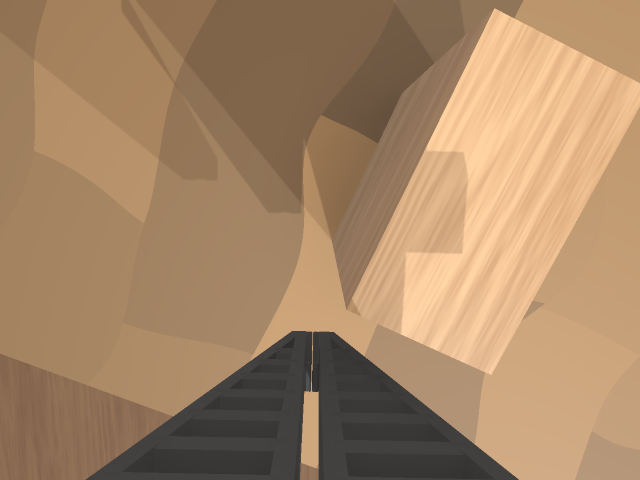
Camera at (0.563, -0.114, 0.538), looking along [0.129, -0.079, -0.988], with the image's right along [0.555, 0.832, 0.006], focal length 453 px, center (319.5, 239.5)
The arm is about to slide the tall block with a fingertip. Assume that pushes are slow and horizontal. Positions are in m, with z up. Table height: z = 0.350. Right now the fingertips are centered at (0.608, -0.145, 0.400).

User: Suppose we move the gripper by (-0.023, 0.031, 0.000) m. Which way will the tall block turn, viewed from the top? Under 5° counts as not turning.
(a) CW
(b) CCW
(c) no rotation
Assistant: a

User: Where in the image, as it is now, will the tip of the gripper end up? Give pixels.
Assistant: (353, 232)

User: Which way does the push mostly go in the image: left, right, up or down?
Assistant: up

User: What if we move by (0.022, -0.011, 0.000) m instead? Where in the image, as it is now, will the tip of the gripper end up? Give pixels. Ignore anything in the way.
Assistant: (320, 414)

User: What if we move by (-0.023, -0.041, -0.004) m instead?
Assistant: (169, 350)

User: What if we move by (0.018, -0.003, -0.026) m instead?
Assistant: (333, 361)

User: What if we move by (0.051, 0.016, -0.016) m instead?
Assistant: (426, 414)

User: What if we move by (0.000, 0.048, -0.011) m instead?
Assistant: (432, 254)

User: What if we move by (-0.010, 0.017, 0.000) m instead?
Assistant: (340, 290)
